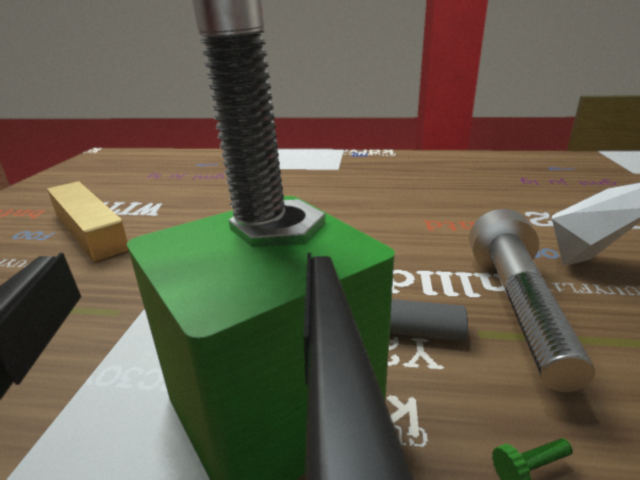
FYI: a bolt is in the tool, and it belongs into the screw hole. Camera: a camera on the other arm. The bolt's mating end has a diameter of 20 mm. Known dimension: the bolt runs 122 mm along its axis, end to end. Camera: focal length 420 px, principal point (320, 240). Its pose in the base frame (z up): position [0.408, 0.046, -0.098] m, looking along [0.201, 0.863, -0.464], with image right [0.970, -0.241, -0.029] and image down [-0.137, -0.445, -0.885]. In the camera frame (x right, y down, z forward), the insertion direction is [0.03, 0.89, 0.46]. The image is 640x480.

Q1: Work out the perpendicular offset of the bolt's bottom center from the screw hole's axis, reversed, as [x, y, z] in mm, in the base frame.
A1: [6.3, -1.8, 0.0]
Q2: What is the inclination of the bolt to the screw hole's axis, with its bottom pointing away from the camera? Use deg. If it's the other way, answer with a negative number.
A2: 4
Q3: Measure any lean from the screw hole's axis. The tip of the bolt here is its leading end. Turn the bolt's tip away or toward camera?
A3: toward
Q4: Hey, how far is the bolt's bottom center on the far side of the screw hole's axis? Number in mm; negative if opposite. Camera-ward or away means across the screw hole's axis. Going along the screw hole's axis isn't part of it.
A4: 1
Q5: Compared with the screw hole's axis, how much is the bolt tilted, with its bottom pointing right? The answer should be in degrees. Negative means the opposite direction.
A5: 2
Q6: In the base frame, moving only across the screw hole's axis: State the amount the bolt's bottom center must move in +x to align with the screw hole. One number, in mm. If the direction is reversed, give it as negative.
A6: 6
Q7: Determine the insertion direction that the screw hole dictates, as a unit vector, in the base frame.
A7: [0.00, 0.00, -1.00]
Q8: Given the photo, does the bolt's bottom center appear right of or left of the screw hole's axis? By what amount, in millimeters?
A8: 6 mm left
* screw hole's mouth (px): (277, 216)
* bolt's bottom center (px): (259, 214)
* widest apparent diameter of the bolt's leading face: 49 px
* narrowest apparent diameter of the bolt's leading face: 22 px
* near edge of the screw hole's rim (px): (279, 228)
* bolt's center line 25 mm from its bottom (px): (250, 150)
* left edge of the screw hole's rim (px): (248, 218)
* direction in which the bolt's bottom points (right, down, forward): [0.06, 0.85, 0.53]
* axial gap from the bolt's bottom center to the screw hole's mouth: 1 mm
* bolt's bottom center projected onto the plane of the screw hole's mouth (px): (260, 216)
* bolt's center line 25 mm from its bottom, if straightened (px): (252, 148)
